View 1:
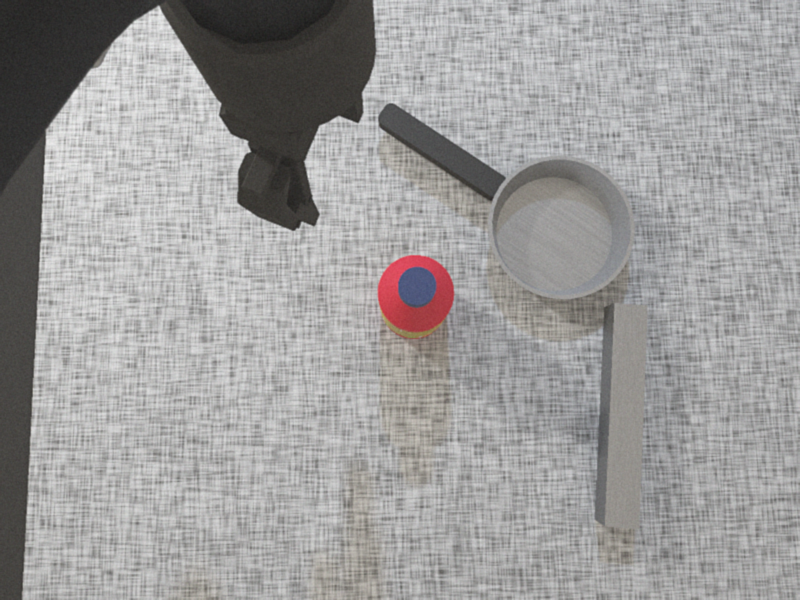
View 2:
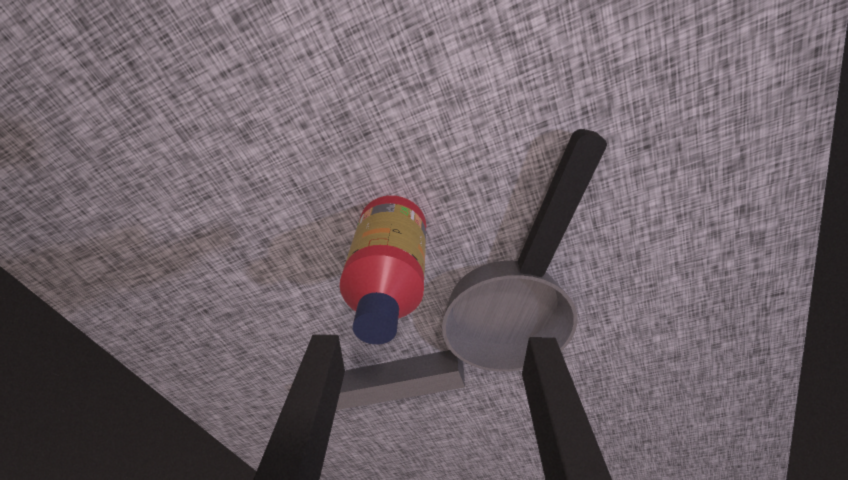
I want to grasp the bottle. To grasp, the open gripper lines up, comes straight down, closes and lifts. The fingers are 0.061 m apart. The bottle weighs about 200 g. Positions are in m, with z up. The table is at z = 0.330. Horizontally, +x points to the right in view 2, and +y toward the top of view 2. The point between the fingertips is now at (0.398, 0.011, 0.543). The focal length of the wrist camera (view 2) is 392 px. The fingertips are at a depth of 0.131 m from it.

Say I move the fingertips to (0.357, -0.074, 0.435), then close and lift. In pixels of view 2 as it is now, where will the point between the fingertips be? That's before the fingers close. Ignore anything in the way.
(373, 313)

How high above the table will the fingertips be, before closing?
0.105 m

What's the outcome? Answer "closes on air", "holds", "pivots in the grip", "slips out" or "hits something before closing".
holds

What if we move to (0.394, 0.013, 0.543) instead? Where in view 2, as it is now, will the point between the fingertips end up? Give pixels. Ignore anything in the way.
(421, 352)

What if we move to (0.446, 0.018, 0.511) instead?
(556, 281)

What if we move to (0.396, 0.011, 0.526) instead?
(427, 319)

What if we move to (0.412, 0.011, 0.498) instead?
(466, 272)

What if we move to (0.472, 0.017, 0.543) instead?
(664, 348)

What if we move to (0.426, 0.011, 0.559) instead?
(526, 399)

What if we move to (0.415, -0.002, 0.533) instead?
(478, 360)
